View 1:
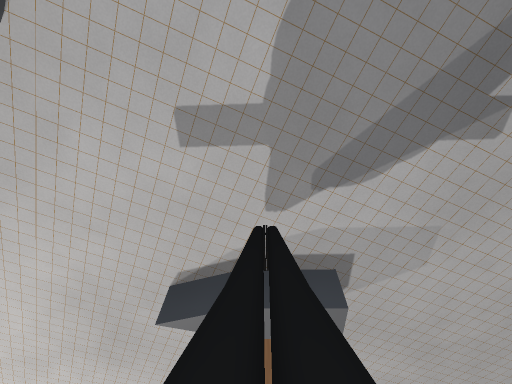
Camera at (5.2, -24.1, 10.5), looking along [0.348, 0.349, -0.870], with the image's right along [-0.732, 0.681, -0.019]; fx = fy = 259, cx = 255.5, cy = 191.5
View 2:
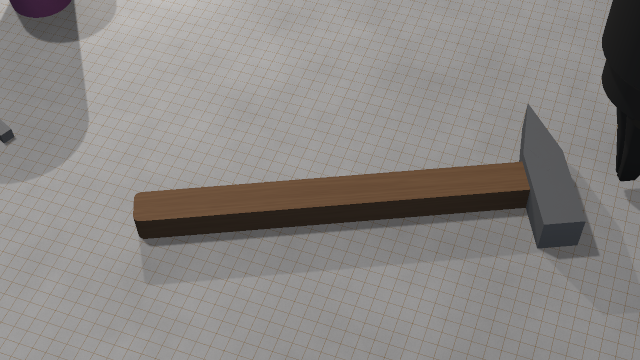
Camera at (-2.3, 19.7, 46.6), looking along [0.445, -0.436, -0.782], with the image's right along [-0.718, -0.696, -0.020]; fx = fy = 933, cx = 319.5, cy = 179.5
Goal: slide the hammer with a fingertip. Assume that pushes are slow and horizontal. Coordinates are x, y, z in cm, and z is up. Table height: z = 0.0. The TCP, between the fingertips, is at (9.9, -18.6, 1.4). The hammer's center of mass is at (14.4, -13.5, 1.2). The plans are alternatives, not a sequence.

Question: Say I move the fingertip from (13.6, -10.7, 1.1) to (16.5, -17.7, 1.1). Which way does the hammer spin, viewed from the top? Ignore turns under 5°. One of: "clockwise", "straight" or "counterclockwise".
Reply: clockwise

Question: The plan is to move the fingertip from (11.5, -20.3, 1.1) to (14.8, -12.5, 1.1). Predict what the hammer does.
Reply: It slides along with almost no turn.

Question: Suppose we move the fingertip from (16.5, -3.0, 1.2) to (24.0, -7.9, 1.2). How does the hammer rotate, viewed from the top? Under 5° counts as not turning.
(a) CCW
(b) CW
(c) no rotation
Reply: b
